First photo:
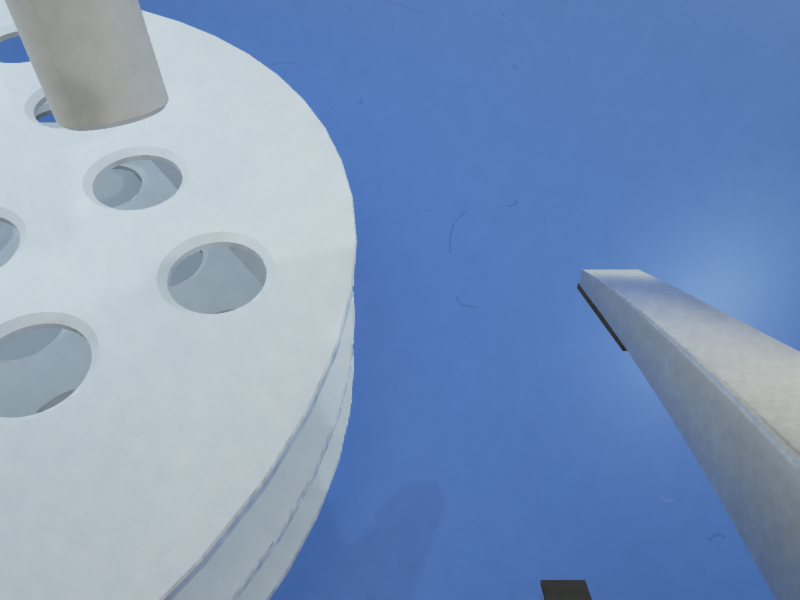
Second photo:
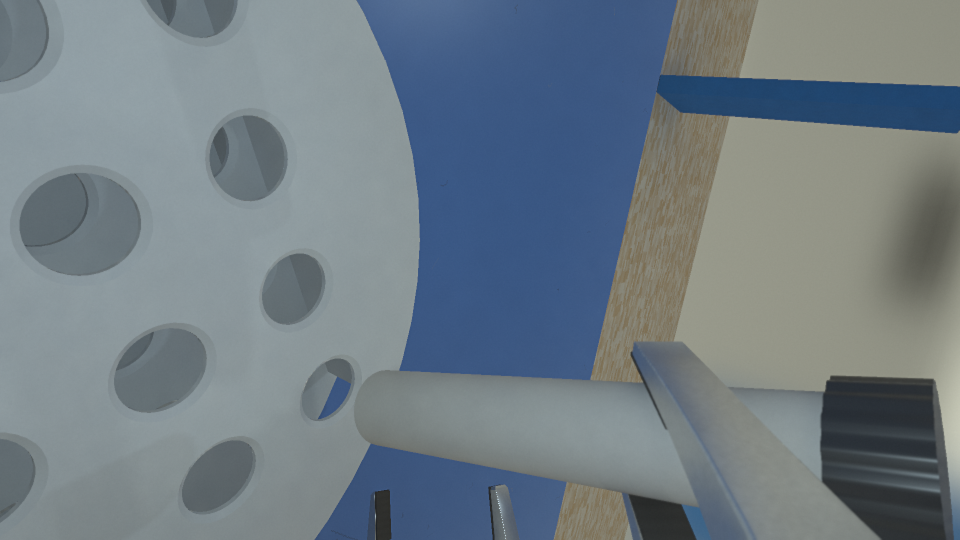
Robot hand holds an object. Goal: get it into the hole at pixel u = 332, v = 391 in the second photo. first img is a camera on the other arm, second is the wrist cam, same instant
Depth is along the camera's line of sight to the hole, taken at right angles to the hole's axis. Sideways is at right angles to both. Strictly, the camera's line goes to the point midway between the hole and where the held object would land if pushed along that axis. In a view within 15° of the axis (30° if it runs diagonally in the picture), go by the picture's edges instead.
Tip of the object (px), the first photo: (115, 114)
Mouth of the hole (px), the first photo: (216, 271)
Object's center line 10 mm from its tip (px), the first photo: (94, 56)
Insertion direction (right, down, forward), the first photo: [-0.07, 0.63, 0.77]
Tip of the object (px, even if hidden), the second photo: (381, 406)
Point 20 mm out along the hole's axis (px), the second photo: (376, 415)
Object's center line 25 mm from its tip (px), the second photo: (449, 415)
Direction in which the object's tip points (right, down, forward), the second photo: [-0.75, 0.09, 0.66]
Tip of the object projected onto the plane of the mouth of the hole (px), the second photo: (305, 366)
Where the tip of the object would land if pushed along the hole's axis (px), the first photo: (158, 242)

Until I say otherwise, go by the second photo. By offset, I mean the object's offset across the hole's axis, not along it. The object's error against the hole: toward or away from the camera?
Toward

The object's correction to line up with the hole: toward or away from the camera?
Away

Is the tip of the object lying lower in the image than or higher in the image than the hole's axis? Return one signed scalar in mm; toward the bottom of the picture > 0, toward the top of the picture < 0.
-3

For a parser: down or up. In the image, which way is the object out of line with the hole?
up

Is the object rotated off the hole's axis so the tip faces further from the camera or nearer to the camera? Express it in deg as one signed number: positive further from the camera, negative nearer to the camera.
15.4

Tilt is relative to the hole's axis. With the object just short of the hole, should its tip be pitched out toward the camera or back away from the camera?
Out toward the camera

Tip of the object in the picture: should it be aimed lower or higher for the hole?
higher

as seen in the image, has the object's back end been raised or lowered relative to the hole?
it's been raised.

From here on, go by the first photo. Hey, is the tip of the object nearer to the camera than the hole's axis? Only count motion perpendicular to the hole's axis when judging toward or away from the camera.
No
